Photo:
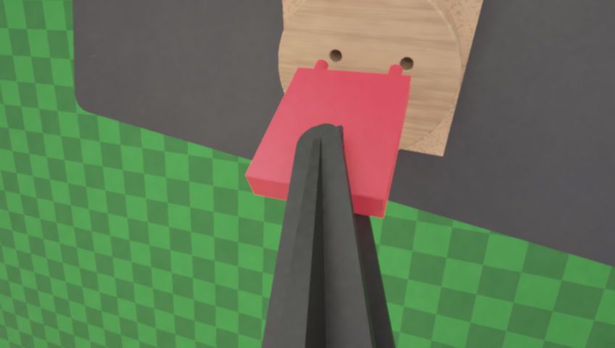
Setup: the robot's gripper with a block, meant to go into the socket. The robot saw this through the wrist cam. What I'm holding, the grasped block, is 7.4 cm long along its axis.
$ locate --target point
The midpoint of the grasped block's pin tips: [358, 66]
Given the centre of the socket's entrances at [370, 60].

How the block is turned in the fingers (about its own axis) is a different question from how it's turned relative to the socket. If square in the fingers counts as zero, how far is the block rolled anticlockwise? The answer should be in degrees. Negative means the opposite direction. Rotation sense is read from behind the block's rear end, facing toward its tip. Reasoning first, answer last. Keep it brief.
Across its tip, its midline runs from [316, 63] to [402, 69]
Square in the fingers, that would run from [319, 73] to [401, 58]
So it's rolled about 16° clockwise
So: -16

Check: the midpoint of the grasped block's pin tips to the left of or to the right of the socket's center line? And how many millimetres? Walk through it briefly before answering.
Tip at [358, 66], socket at [370, 60]
Gap along the axis ≈ 10.3 mm
Pushed straight in, it lands at [363, 58]
Its miss has a component of 6.9 px to the left
Scale that way ≈ 2.05 px/mm
Offset = 6.9 / 2.05 = 3.4 mm
So: 3.4 mm left

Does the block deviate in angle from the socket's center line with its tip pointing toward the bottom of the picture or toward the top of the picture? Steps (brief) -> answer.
Tip at [358, 66]
30 mm back along its center line: [342, 111]
If it were straight, that would be at [340, 93]
The difference has a component of 18.8 px toward the bottom of the picture
At about 2.21 px/mm, that's 18.8 / 2.21 = 8.5 mm
Its rear end leans asin(8.5 / 30) = 16° that way, so its tip points toward the top of the picture
So: up

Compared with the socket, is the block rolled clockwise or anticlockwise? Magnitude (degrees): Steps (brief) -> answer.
Across its tip, its midline runs from [316, 63] to [402, 69]
Matched to the socket, that would run from [316, 62] to [402, 71]
So it's rolled about 2° anticlockwise
So: 2° anticlockwise
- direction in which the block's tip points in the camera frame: [0.29, -0.79, 0.55]
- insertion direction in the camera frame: [0.34, -0.58, 0.74]
